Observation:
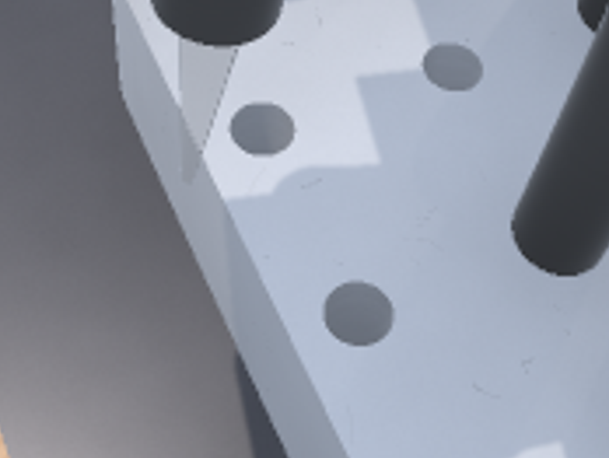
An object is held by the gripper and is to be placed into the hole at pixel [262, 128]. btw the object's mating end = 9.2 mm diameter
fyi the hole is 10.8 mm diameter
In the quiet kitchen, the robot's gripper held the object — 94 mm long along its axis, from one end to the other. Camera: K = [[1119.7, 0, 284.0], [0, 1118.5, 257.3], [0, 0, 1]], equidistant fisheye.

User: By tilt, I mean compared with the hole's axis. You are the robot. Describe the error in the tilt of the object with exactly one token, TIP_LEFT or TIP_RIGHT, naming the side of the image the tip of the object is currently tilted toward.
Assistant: TIP_LEFT

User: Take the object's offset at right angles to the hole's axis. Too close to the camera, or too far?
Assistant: Too close.

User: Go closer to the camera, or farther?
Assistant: Farther.

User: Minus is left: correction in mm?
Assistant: 11.5 mm

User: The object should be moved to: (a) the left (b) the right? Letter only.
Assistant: b

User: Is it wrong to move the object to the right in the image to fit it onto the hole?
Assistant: No
